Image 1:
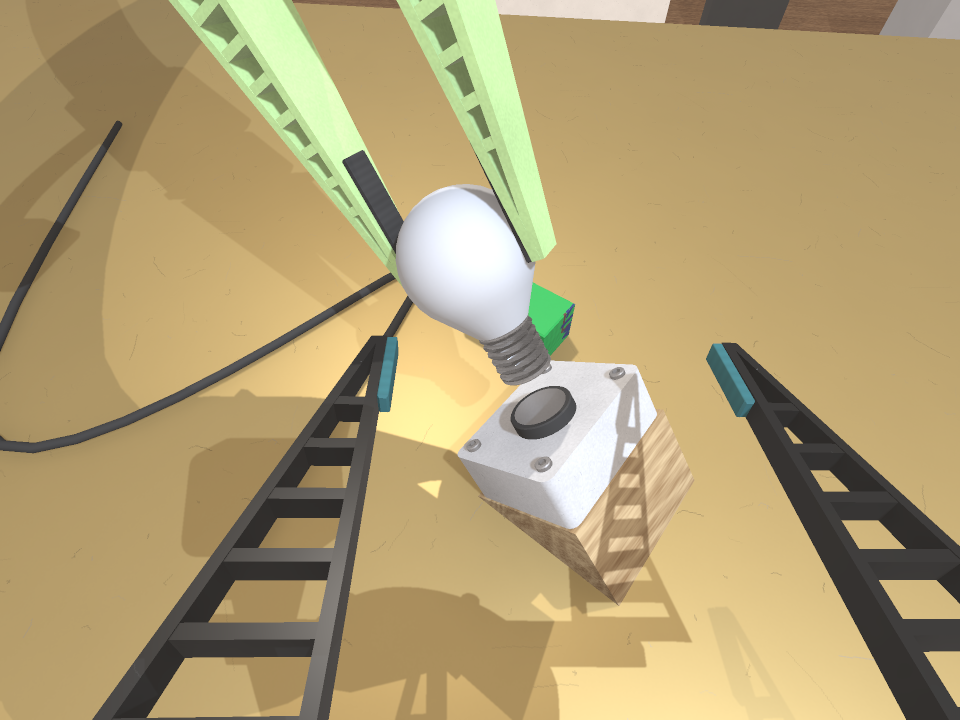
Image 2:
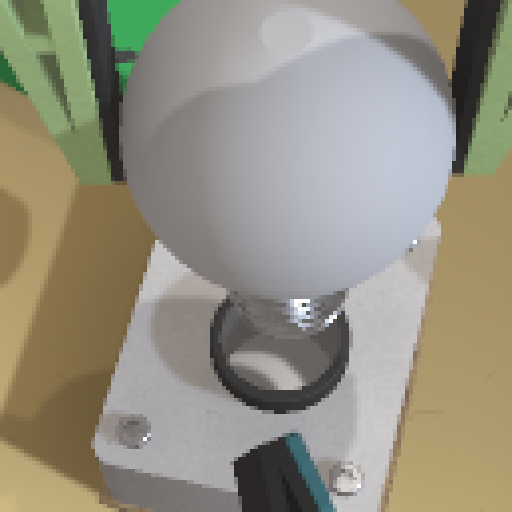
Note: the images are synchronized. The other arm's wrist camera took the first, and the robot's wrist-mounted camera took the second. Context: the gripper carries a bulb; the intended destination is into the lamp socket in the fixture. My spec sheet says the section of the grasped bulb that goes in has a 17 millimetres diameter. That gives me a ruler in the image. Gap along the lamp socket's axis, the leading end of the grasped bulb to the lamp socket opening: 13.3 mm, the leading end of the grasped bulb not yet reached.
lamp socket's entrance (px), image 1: (539, 406)
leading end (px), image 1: (526, 369)
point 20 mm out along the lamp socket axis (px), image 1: (512, 355)
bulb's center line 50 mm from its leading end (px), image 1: (446, 222)
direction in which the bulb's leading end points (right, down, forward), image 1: [0.46, 0.80, 0.39]
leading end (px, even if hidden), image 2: (289, 287)
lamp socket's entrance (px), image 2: (280, 336)
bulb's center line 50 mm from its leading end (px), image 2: (286, 79)
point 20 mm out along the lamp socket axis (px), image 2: (280, 275)
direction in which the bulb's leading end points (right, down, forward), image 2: [0.04, 0.40, 0.92]
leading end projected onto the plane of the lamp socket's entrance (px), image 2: (288, 327)
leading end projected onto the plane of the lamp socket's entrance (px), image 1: (544, 402)
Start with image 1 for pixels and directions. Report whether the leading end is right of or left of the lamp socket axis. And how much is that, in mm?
right, 1.9 mm
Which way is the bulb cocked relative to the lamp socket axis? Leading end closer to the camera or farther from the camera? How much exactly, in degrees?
closer, 1.0°
